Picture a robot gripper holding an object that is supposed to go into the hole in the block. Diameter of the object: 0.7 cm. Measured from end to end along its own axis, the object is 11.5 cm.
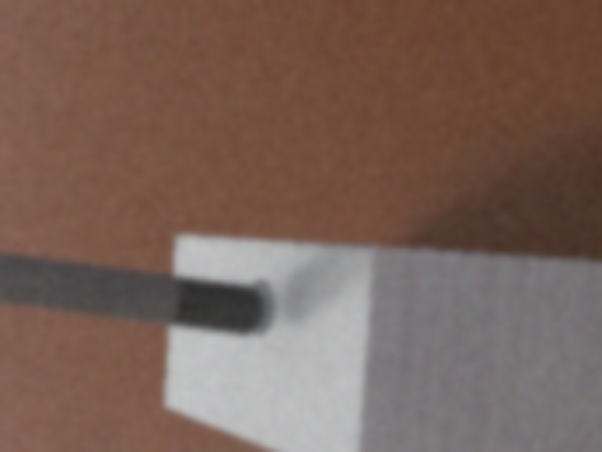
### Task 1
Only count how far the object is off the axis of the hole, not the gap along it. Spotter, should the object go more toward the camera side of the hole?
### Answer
No
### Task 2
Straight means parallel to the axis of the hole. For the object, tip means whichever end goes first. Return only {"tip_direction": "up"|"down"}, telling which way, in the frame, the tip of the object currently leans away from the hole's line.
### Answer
{"tip_direction": "down"}
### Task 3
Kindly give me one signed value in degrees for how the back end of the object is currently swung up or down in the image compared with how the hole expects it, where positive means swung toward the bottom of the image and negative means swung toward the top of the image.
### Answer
-4.2°
